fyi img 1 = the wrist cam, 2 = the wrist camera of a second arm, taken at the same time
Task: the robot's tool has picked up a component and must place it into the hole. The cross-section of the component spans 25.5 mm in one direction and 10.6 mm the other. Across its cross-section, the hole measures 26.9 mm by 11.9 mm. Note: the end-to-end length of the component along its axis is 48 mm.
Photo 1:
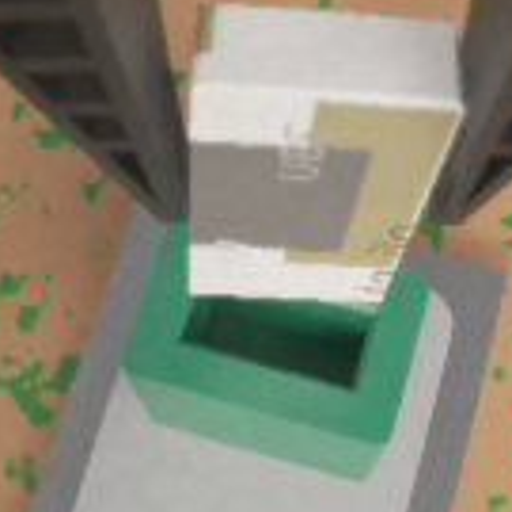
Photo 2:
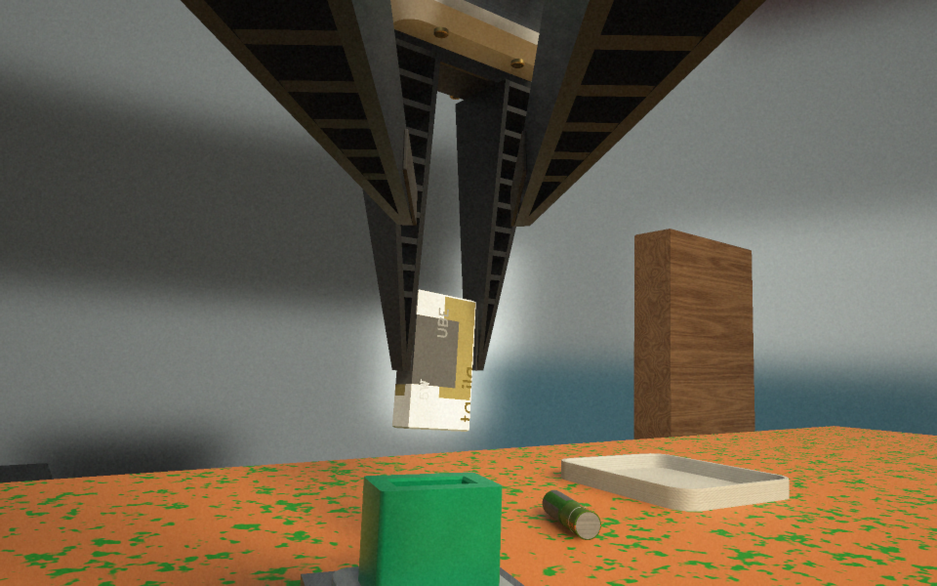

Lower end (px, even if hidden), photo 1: (285, 263)
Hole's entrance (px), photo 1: (277, 324)
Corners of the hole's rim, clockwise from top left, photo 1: (204, 264), (373, 312), (353, 386), (179, 336)
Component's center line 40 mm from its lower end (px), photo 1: (320, 95)
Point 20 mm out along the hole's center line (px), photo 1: (277, 277)
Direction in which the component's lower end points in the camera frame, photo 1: [-0.12, 0.35, 0.93]
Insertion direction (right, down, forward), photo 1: [-0.04, 0.30, 0.95]
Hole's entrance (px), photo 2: (431, 480)
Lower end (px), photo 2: (431, 429)
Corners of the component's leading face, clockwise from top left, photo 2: (394, 427), (451, 430), (466, 431), (408, 428)
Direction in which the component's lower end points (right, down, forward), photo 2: [-0.06, 0.98, -0.21]
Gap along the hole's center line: 17 mm
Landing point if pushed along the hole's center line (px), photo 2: (429, 479)
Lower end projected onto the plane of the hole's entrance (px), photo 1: (284, 303)

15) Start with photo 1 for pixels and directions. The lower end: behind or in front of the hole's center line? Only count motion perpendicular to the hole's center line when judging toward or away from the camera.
Behind

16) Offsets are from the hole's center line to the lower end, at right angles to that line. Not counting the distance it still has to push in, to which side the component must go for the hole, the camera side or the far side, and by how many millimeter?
To the camera side, 3 mm.

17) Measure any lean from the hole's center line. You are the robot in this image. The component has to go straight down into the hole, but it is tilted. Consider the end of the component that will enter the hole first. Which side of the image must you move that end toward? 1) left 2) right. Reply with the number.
2

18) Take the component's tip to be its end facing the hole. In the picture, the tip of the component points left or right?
left

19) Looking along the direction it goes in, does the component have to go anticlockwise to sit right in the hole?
No

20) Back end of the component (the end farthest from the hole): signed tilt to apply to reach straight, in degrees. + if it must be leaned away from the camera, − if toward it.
-4°

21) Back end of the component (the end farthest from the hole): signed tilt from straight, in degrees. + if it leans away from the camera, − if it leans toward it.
4°
